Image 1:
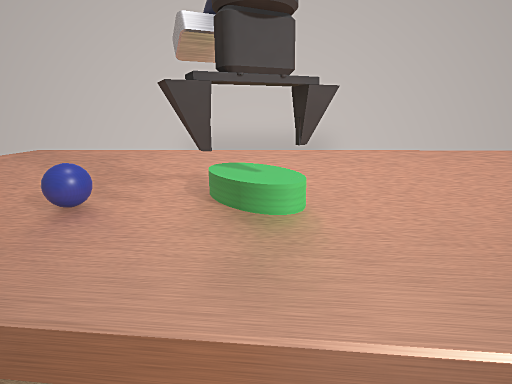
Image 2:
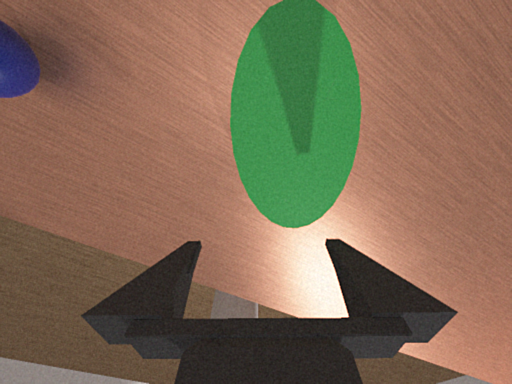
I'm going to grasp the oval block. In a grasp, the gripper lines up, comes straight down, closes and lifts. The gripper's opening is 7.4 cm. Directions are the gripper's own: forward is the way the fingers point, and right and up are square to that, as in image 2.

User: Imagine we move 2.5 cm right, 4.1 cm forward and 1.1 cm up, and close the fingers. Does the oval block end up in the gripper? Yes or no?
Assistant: Yes

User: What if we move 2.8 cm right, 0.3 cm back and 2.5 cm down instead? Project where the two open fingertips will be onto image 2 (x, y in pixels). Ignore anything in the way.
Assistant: (248, 273) and (363, 271)

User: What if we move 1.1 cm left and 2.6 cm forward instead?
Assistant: (194, 216) and (297, 213)
